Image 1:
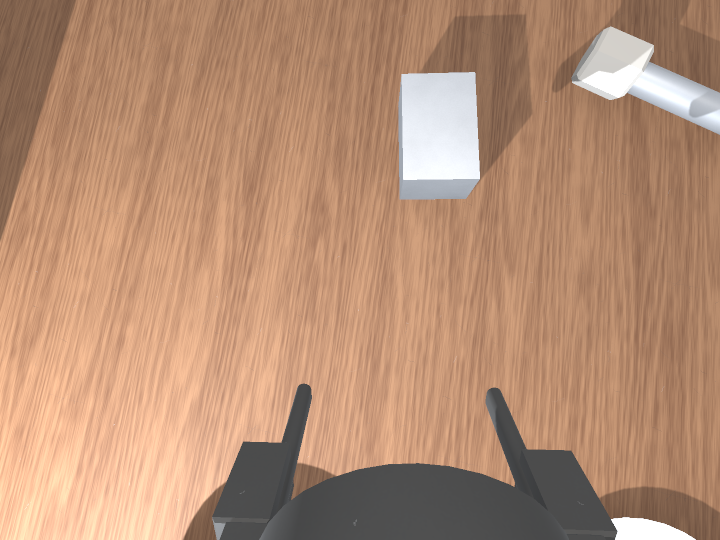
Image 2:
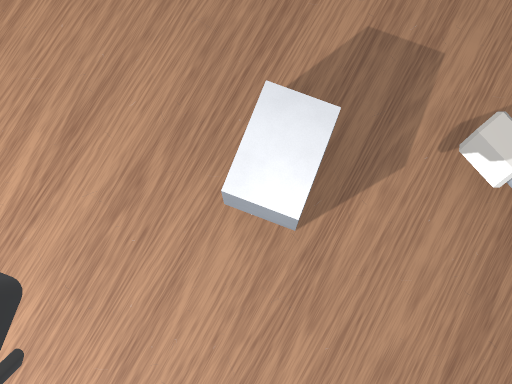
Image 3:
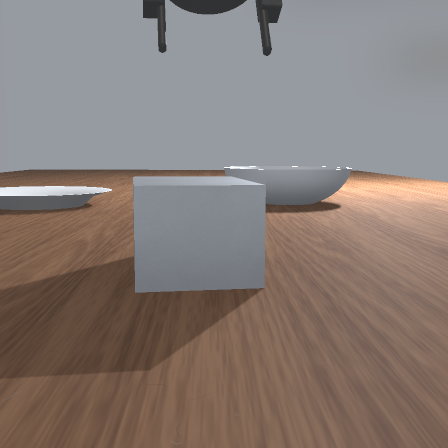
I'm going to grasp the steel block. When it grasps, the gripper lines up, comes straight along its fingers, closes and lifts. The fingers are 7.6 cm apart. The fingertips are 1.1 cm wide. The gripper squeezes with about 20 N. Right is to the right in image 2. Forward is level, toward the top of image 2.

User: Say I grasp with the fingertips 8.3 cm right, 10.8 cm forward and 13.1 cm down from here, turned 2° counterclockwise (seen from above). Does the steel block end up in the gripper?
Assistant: No
